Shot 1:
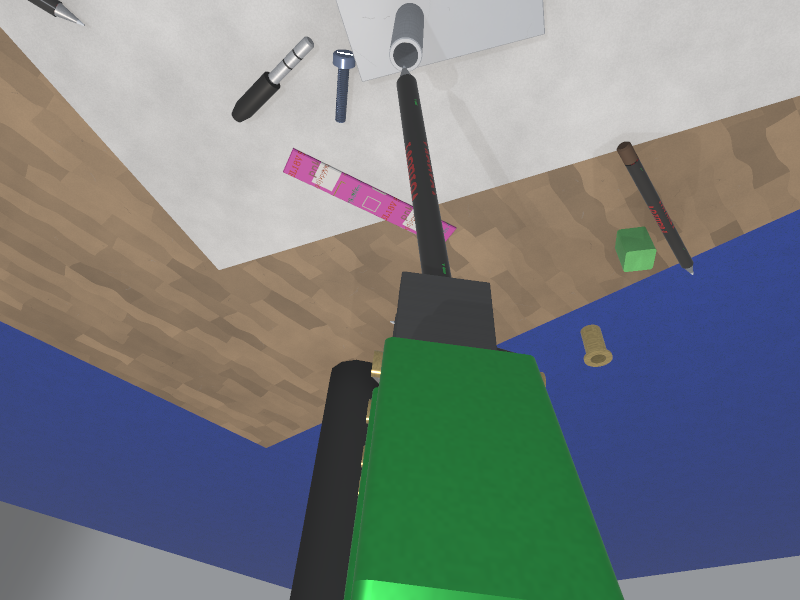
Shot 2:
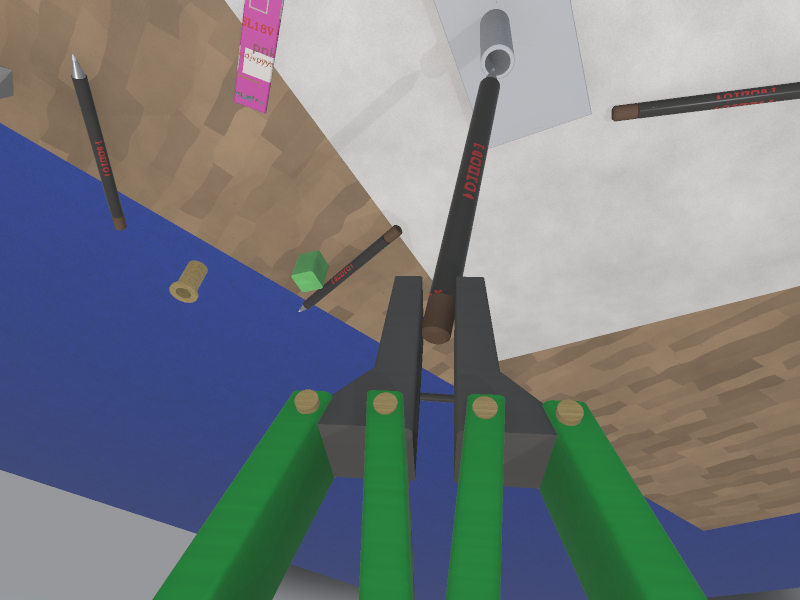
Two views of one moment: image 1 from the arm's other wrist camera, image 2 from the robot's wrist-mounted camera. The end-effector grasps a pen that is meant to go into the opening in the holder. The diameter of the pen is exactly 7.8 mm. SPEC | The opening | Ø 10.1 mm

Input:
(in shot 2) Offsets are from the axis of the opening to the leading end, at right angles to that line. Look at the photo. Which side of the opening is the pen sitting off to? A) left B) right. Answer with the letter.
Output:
A

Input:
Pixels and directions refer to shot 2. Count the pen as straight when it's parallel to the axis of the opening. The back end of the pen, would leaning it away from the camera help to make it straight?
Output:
No

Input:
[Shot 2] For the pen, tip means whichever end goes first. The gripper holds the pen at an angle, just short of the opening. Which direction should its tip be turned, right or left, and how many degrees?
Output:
Left, 9 degrees

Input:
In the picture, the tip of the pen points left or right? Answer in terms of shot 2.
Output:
right

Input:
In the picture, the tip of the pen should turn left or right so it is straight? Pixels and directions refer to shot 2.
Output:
left
